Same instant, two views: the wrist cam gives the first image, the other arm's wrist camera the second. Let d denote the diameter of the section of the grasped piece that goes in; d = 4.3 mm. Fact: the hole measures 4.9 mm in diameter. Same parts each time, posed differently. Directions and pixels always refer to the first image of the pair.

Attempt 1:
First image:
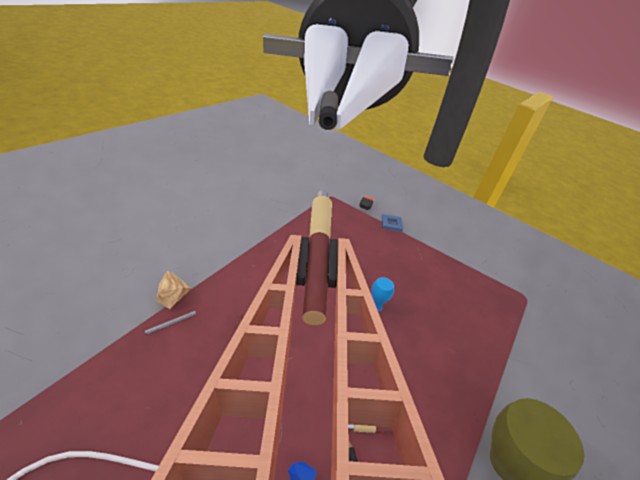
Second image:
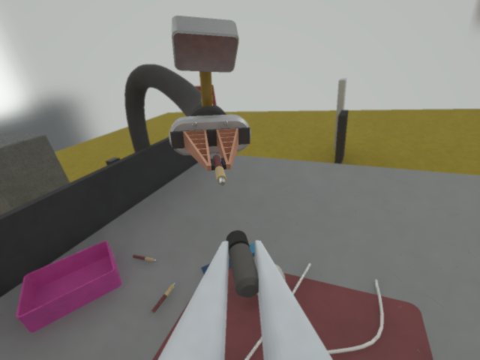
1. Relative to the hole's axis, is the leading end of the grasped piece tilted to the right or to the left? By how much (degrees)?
0 degrees
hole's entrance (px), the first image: (328, 121)
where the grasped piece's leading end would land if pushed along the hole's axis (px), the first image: (328, 121)
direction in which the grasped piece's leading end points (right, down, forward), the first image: [0.05, -0.67, 0.74]

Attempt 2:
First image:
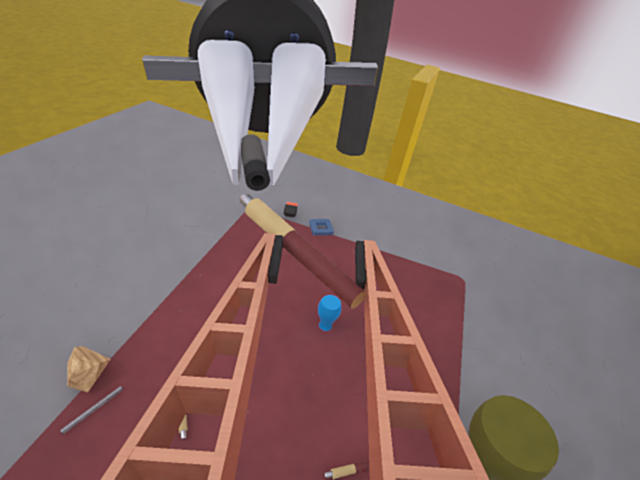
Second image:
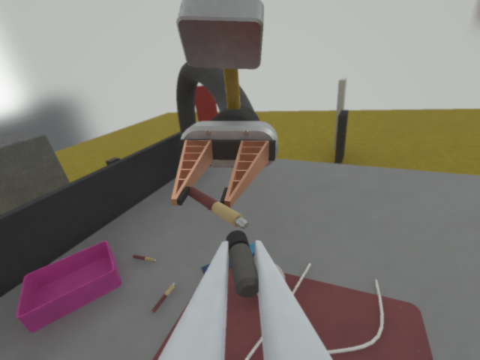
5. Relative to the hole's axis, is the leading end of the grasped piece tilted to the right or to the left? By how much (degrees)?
left, 29 degrees
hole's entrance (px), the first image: (257, 180)
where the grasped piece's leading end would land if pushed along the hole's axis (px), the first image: (240, 182)
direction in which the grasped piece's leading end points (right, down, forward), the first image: [-0.67, -0.56, 0.48]

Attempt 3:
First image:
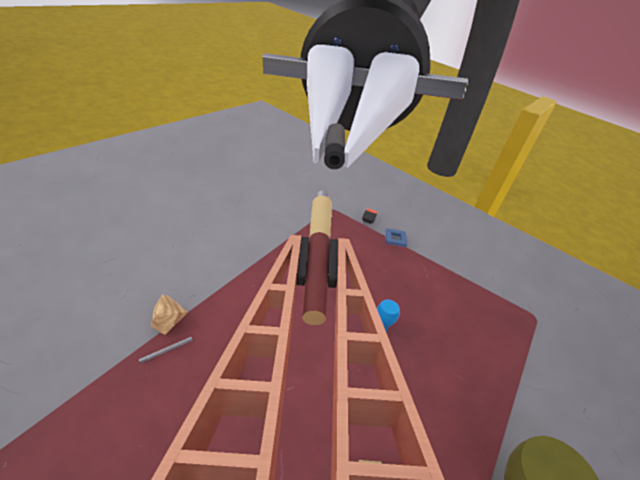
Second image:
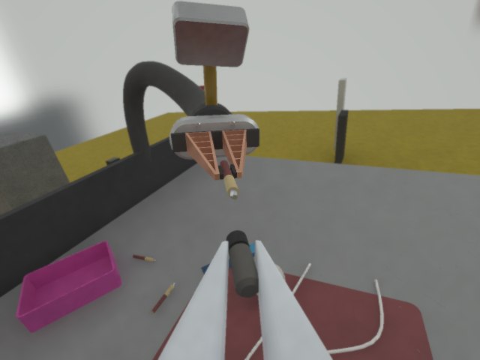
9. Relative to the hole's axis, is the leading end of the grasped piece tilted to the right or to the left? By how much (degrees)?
0 degrees
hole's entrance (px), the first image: (334, 160)
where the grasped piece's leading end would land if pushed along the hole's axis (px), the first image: (325, 151)
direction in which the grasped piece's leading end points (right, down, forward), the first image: [0.05, -0.67, 0.74]
